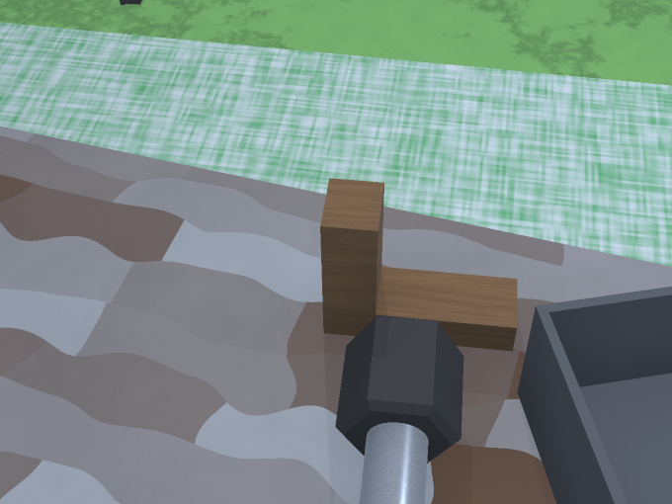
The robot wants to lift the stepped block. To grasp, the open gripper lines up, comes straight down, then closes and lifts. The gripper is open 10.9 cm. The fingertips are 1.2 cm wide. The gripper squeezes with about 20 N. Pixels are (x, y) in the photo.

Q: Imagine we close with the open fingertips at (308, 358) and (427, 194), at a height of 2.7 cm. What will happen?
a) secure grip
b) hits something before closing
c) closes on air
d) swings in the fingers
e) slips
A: a
